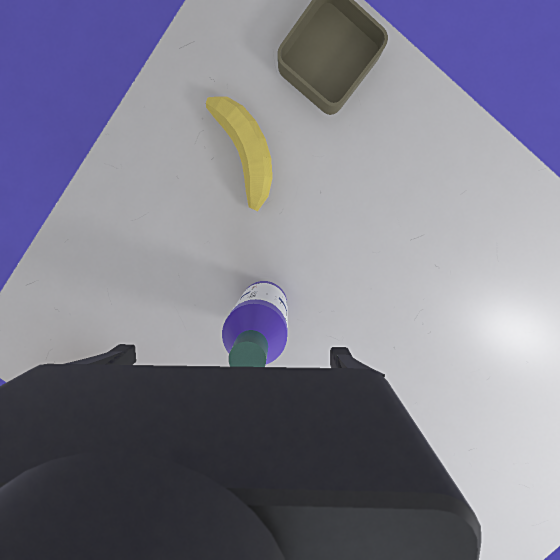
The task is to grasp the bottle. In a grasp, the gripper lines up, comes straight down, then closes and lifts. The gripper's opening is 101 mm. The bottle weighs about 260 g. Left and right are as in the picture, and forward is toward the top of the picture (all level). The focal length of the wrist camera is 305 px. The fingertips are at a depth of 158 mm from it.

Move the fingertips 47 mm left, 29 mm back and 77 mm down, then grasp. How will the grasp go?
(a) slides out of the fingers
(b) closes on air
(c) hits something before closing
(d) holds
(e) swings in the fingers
c

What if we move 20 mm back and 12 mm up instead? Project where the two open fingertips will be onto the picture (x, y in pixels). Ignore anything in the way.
(126, 400) and (331, 404)

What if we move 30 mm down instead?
(159, 334) and (323, 336)
